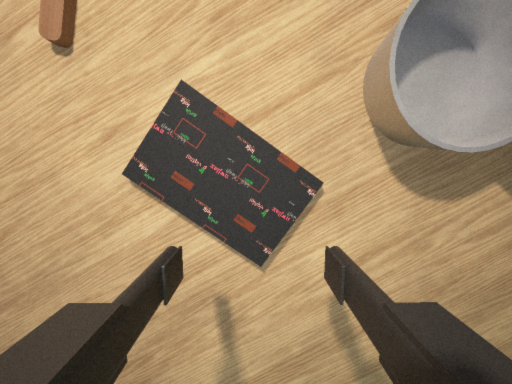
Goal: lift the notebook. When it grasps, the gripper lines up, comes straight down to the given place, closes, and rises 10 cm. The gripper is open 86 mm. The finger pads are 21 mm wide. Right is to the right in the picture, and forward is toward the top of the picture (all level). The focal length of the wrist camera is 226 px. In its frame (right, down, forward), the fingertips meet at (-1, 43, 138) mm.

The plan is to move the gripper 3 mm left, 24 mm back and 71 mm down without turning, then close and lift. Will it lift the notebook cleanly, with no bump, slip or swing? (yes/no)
no

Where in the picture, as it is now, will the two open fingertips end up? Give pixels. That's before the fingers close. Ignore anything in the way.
(204, 253) and (296, 253)

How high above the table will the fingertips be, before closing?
8 mm

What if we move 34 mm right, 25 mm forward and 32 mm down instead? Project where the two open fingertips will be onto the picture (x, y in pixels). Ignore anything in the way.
(241, 210) and (358, 210)

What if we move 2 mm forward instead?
(182, 259) and (324, 259)
